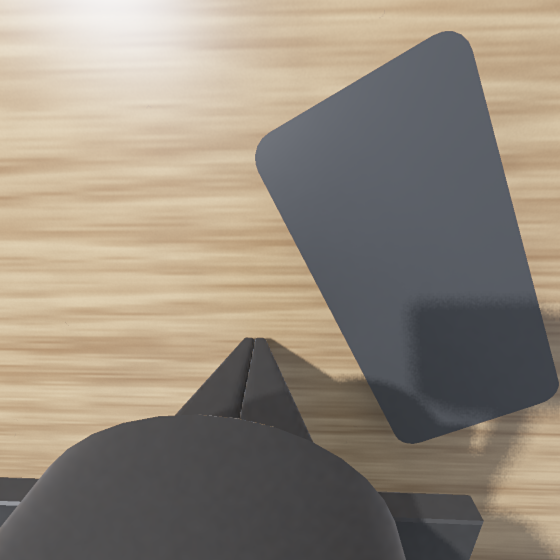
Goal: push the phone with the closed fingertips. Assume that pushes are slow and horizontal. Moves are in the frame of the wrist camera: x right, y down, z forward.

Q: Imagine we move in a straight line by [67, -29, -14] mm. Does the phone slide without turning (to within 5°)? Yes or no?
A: Yes

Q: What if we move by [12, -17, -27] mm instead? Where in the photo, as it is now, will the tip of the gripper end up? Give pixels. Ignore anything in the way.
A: [281, 319]
